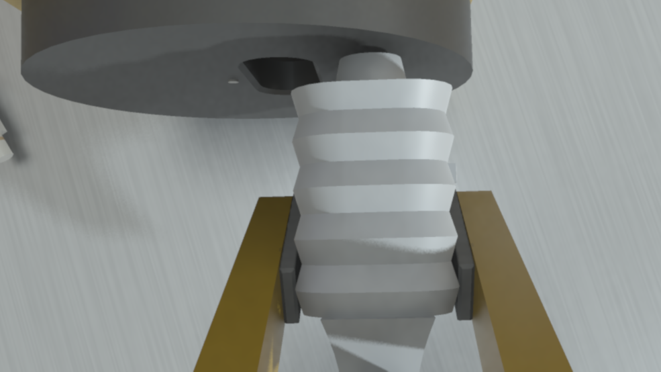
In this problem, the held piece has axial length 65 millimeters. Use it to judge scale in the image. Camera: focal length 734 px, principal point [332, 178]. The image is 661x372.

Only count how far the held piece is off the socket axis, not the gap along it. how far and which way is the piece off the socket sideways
15.8 mm right

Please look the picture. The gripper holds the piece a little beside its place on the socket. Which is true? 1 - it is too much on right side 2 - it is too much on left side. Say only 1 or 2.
1

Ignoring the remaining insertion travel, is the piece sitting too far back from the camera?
No.
